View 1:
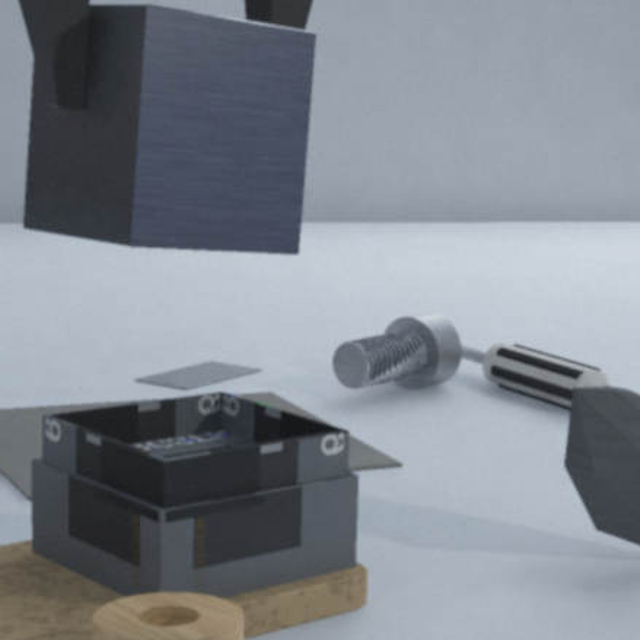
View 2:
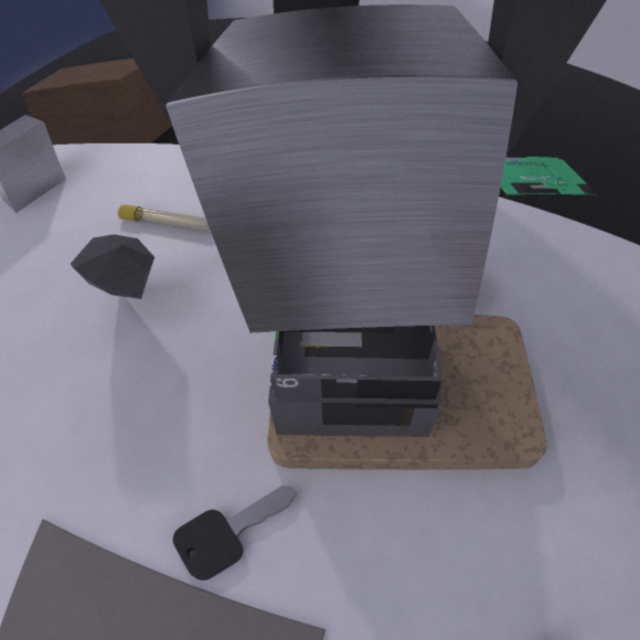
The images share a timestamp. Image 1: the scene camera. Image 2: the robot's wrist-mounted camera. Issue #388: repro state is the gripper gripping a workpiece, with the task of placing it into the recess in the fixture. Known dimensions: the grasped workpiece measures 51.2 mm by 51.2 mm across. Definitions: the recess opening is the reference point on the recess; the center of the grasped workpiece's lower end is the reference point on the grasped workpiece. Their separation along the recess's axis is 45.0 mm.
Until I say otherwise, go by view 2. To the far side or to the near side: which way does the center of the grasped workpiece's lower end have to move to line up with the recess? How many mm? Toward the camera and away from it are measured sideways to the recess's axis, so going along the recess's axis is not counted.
18.4 mm to the far side

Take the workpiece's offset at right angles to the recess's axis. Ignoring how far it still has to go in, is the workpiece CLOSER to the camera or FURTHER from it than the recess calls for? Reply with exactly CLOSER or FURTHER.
CLOSER

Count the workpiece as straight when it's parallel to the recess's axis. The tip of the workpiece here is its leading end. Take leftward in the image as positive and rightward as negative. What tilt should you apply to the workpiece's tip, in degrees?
5.2°

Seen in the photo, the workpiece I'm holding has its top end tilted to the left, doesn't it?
Yes

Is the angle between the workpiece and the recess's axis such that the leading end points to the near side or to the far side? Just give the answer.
Far side

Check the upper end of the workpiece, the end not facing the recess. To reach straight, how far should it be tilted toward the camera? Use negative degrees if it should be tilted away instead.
-2.2°
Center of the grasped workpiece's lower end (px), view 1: (161, 242)
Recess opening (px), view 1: (196, 422)
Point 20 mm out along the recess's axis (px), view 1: (197, 347)
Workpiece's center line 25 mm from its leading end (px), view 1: (168, 147)
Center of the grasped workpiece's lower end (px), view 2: (359, 252)
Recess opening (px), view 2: (356, 313)
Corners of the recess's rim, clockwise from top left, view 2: (288, 263), (423, 266), (438, 377), (274, 374)
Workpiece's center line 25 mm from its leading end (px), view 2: (352, 172)
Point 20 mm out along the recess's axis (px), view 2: (358, 273)
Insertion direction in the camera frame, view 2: [-0.02, 0.51, 0.86]
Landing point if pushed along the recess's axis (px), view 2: (353, 354)
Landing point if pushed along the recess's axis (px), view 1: (159, 408)

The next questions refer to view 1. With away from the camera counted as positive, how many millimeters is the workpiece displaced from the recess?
15.7 mm

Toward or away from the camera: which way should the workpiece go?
Toward the camera
